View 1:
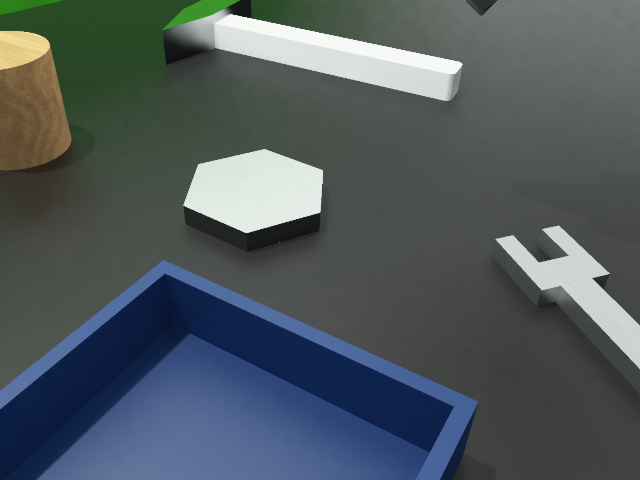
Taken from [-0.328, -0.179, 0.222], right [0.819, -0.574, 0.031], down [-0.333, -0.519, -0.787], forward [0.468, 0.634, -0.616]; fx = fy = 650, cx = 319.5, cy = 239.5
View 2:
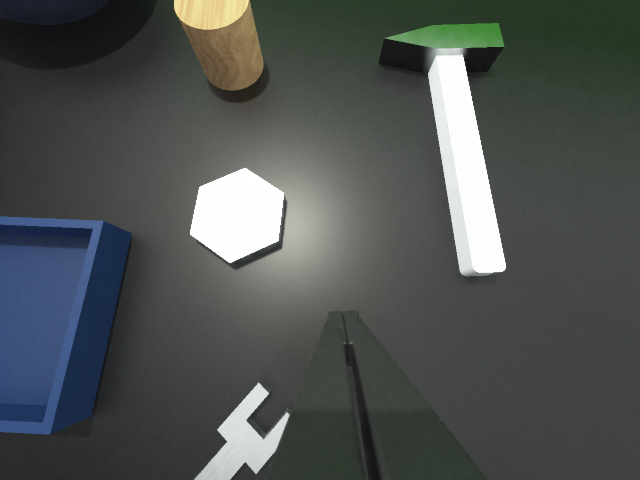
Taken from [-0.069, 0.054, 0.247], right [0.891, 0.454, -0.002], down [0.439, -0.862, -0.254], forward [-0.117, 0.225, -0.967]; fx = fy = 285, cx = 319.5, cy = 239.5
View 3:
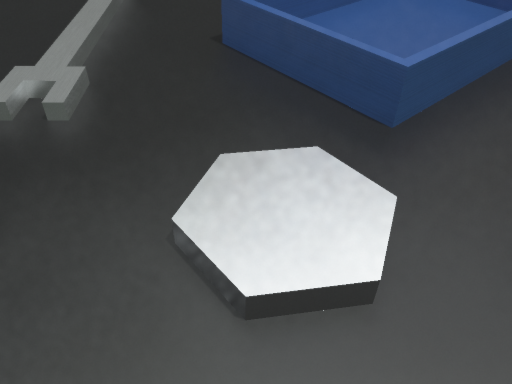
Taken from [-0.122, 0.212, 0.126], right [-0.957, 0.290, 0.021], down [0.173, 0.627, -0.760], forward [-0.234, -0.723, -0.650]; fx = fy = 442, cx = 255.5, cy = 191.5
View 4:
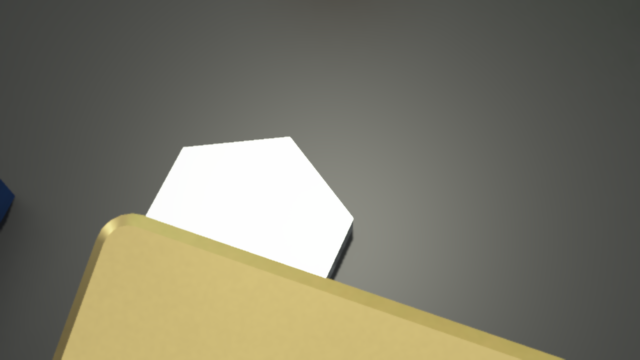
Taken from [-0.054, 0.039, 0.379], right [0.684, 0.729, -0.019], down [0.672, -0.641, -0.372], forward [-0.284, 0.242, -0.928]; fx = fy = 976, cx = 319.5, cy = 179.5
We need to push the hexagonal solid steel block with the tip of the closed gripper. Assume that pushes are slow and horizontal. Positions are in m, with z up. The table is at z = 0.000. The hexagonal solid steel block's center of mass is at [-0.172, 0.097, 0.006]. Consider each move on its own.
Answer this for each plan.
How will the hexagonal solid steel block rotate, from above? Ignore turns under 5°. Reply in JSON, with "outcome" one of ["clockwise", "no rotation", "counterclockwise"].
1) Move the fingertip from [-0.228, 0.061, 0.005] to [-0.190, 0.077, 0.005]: {"outcome": "counterclockwise"}
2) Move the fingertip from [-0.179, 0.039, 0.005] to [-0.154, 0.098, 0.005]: {"outcome": "counterclockwise"}
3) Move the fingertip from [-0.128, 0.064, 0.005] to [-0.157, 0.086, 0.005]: {"outcome": "no rotation"}
